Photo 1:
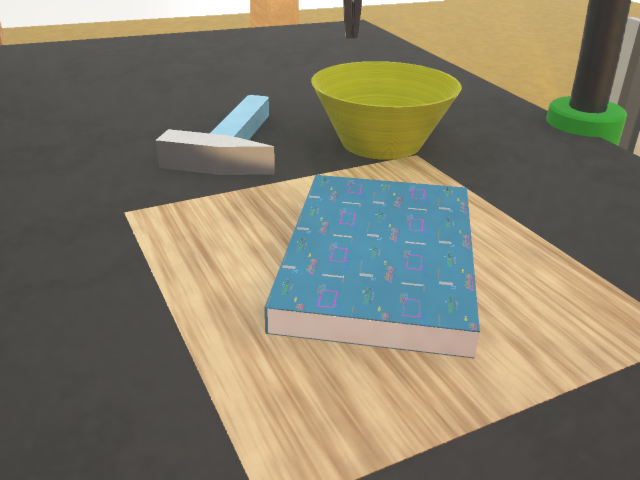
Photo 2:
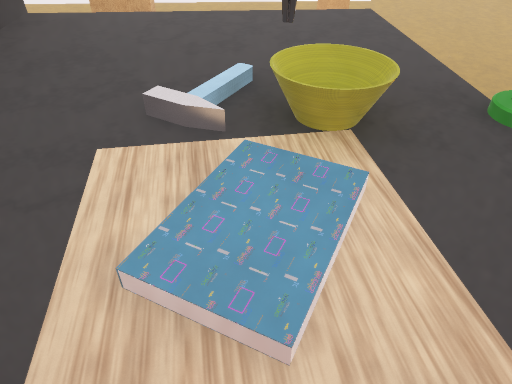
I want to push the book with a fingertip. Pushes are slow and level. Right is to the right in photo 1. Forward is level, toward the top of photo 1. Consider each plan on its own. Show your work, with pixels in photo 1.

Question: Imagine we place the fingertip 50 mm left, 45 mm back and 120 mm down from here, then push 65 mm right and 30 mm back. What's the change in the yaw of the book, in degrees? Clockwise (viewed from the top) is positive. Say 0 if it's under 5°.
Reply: Center of mass: (380, 250)
Path: (295, 178) to (365, 194)
Looking along the push, its line passes 76 mm left of the center of mass.
Pushing on the left turns it clockwise.
Answer: 19

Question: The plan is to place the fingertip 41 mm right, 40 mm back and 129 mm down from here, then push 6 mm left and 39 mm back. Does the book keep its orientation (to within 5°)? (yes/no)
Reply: Center of mass: (380, 250)
Path: (389, 186) to (387, 205)
The line of the push goes through the center of mass.
That leaves almost no lever to turn it.
Answer: yes

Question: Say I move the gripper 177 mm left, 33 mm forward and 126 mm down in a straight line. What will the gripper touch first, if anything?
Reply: Path of the gripper's tip: (351, 38) to (176, 149)
Height above the table: 136 mm to 10 mm
After 185 mm, a finger hits the hammer at (200, 133).
Answer: The hammer

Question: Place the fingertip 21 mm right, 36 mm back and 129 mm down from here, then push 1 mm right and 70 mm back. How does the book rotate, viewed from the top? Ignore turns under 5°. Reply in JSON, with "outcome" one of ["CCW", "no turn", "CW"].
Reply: Center of mass: (380, 250)
Path: (369, 184) to (375, 219)
Looking along the push, its line passes 1 mm left of the center of mass.
That leaves almost no lever to turn it.
Answer: {"outcome": "no turn"}

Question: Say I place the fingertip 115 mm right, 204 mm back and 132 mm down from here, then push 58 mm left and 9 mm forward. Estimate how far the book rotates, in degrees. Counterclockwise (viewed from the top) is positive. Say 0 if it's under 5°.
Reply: Center of mass: (380, 250)
Path: (511, 289) to (430, 281)
Looking along the push, its line passes 26 mm left of the center of mass.
Pushing on the left turns it clockwise.
Answer: -8

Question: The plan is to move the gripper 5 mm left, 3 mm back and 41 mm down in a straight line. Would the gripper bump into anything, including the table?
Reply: Path of the gripper's tip: (351, 38) to (344, 84)
Height above the table: 136 mm to 94 mm
Nothing is in the way.
Answer: No.
